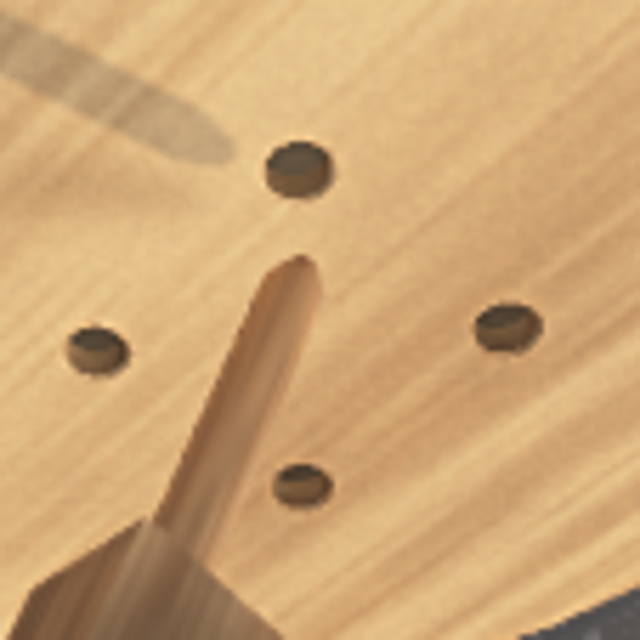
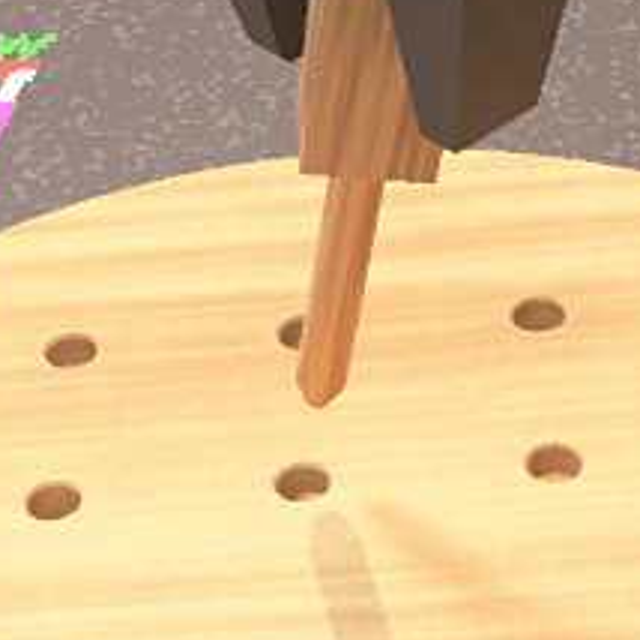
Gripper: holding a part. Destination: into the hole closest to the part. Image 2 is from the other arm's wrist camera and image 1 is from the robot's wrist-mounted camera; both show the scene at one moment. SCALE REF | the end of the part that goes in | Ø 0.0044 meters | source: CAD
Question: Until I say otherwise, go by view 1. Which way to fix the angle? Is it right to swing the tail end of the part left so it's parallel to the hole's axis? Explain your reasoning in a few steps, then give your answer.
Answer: Tip at (302, 269)
30 mm back along its center line: (167, 583)
If it were straight, that would be at (348, 608)
The difference has a component of 175.8 px left
At about 18.46 px/mm, that's 175.8 / 18.46 = 9.5 mm
Its tail end leans asin(9.5 / 30) = 18° that way, so its tip points right
Answer: No
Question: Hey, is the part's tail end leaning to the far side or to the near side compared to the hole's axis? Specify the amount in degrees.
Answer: 4° to the near side
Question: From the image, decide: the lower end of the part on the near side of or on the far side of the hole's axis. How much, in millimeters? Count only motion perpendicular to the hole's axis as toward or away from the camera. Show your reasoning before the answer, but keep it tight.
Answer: View 1: tip at (302, 269), hole at (297, 173)
View 2: tip at (317, 397), hole at (303, 481)
Let g be the gap along the axis, d the offset away from view 1's camera, and s the offset to the right in view 1
s ≈ -0.6 mm
In view 1 it looks 6.4 mm out along the axis: 0.57 g + 0.82 d = 6.4
In view 2 it looks 2.2 mm across the axis (right is positive): 0.7 d - 0.72 s = 2.2
Solving: g = 7.6 mm, d = 2.5 mm
Answer: 2.5 mm to the far side
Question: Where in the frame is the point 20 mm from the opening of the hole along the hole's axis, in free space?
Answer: (324, 359)
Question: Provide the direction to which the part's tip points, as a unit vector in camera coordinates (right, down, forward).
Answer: [0.33, -0.60, 0.73]
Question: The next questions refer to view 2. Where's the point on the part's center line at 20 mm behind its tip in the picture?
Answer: (346, 239)
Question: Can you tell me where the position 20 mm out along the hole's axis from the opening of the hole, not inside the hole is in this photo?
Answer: (277, 289)
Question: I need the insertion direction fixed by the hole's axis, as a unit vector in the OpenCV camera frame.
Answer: [0.08, 0.73, 0.68]
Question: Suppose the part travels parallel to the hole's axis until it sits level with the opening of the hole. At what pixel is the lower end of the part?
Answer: (326, 468)
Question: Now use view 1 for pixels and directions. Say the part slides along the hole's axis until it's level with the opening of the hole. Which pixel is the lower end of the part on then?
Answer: (292, 203)
